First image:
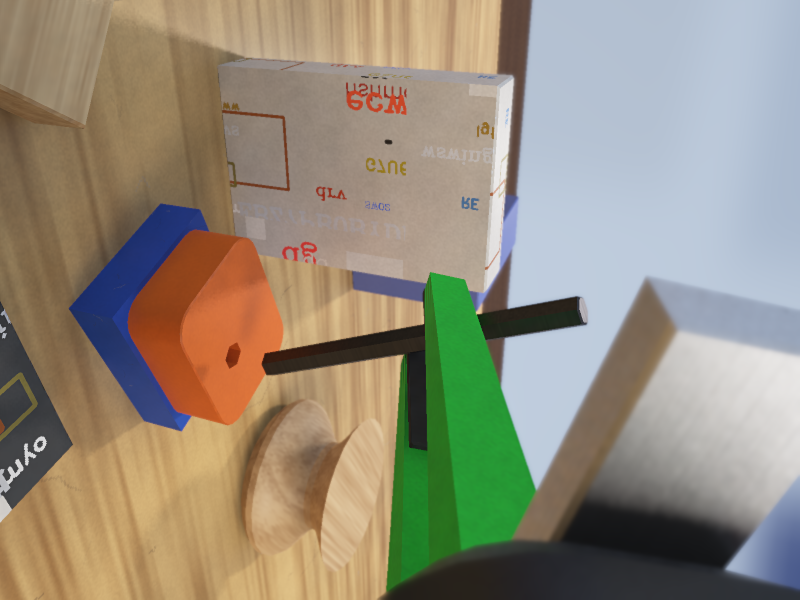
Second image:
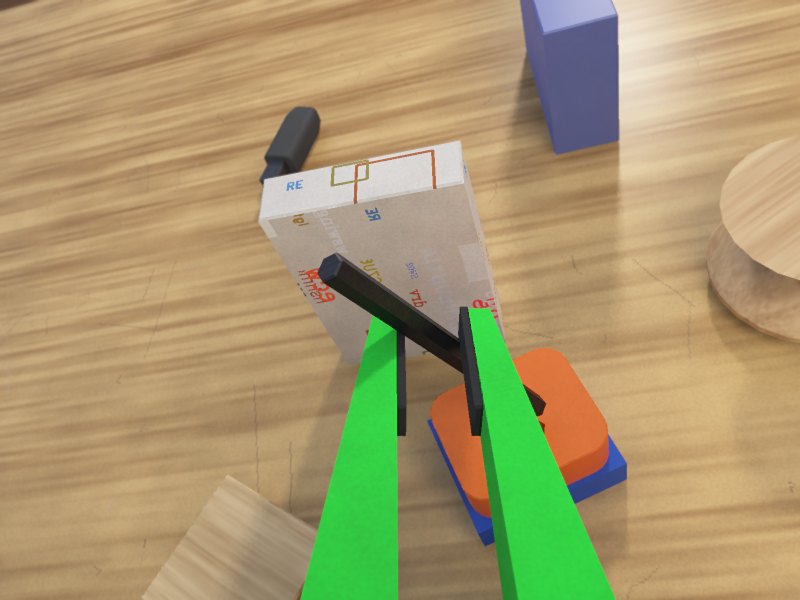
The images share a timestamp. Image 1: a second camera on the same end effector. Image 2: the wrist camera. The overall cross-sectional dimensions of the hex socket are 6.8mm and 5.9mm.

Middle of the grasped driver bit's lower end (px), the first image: (268, 364)
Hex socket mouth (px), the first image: (233, 355)
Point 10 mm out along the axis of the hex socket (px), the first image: (268, 363)
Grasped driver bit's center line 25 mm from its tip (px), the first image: (352, 350)
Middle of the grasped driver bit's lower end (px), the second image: (536, 407)
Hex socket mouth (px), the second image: (533, 429)
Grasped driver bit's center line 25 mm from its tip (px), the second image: (484, 372)
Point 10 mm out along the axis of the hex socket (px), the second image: (529, 413)
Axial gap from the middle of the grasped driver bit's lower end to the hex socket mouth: 8.6 mm
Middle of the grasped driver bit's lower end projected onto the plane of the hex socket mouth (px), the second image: (539, 421)
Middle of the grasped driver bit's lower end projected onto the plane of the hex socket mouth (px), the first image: (238, 357)

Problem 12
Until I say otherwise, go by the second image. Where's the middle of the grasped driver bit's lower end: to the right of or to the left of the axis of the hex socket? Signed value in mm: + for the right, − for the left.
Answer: 2.0

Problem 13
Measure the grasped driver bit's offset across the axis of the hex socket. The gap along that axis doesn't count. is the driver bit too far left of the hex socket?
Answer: no

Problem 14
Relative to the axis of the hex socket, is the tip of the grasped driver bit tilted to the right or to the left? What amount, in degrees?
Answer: 23° right

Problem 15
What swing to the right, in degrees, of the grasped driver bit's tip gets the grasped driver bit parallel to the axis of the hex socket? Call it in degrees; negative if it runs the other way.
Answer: -23

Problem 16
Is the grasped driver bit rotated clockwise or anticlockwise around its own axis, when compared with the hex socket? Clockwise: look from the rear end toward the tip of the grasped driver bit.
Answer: Clockwise

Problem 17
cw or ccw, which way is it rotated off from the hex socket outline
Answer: cw

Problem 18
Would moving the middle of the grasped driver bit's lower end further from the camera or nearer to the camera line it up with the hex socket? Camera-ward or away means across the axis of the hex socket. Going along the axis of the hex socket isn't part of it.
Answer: Nearer

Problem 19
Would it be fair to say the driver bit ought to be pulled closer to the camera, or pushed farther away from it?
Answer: pulled

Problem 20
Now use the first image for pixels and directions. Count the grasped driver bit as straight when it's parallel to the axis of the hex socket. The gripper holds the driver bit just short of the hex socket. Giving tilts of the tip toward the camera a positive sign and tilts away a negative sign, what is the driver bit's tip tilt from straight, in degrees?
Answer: -16°
